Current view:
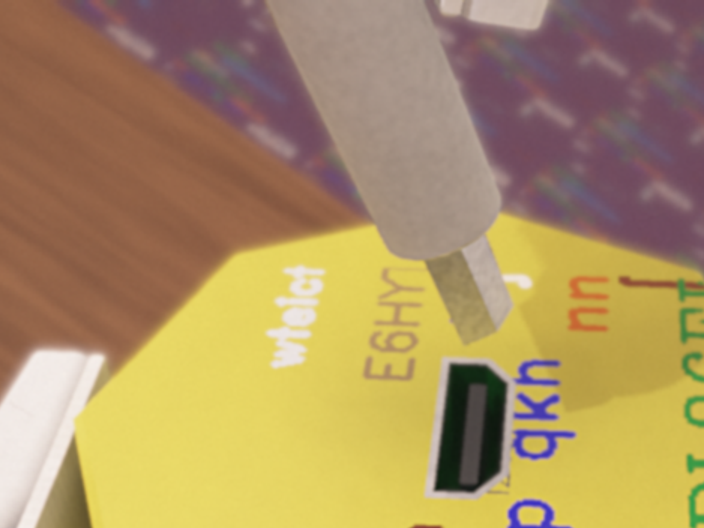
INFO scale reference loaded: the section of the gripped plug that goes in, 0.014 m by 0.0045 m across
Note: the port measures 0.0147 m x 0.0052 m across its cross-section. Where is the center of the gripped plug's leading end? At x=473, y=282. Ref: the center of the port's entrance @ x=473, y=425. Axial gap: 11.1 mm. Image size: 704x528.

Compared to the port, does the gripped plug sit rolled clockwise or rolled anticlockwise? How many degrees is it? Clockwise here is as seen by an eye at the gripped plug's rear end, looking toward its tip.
anticlockwise, 17 degrees
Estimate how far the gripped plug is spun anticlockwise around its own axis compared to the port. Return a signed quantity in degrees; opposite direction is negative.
+17
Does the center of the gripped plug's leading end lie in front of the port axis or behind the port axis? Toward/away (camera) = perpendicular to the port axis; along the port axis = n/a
behind
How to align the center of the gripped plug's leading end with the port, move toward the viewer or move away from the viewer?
toward
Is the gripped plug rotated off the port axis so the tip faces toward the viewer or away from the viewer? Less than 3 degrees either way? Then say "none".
none
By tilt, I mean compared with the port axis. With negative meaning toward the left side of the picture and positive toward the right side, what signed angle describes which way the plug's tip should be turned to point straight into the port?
-18°
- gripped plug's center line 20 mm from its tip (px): x=370, y=48
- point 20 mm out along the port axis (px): x=465, y=221
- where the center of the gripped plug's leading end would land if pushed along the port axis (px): x=477, y=387
